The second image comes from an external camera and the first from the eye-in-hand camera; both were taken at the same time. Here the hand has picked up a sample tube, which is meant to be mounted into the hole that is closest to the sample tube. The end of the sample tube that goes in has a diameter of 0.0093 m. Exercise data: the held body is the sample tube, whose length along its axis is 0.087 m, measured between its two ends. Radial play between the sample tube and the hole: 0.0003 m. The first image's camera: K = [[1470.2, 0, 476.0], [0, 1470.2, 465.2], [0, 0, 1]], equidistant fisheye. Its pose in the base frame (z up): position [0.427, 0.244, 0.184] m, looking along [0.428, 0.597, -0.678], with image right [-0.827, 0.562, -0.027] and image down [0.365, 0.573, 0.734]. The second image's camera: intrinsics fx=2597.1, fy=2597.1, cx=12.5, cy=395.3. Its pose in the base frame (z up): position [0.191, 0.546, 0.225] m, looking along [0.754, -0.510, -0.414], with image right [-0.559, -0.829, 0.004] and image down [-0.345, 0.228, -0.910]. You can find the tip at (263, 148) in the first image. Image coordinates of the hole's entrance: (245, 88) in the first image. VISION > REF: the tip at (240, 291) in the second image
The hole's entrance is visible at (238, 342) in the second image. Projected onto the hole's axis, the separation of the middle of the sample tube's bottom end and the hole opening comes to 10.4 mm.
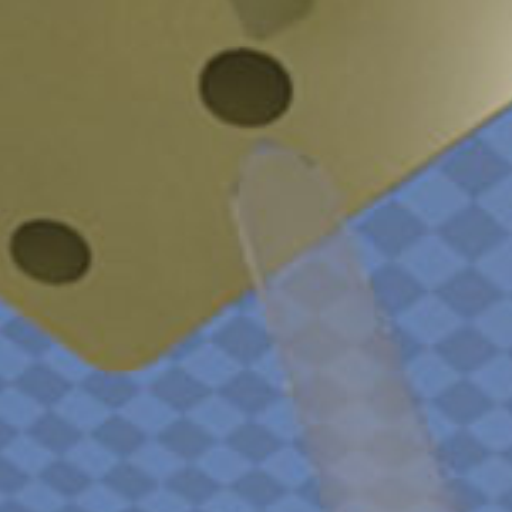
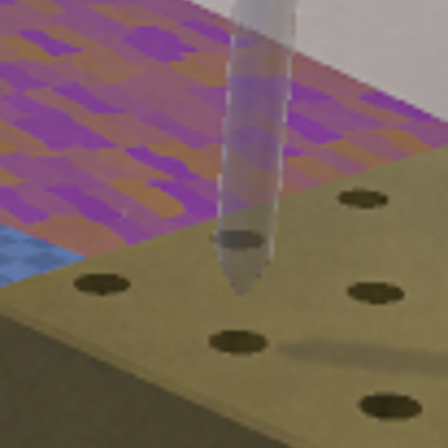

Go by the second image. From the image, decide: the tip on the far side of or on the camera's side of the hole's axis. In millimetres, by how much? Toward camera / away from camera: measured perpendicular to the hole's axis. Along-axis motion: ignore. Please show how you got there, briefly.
The second image: tip at (240, 291), hole at (238, 342)
The first image: tip at (263, 148), hole at (245, 88)
Let g be the gap along the axis, d the offset away from the second image's camera, and s the offset to the right in the second image
s ≈ 0.0 mm
In the second image it looks 8.2 mm out along the axis: 0.92 g + 0.39 d = 8.2
In the first image it looks 3.2 mm across the axis (right is positive): -0.97 d - 0.23 s = 3.2
Solving: g = 10.3 mm, d = -3.3 mm
=> camera's side, 3.3 mm
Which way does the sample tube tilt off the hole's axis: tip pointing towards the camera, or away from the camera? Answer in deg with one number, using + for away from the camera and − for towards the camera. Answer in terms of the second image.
19
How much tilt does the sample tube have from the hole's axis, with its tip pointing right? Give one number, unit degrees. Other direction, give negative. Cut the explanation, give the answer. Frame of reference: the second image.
-2
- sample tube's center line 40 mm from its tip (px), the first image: (364, 428)
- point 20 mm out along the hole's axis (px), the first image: (213, 205)
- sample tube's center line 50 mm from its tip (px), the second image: (262, 36)
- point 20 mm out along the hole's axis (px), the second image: (243, 227)
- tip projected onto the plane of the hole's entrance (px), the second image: (237, 350)
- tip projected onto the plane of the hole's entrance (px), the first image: (277, 90)
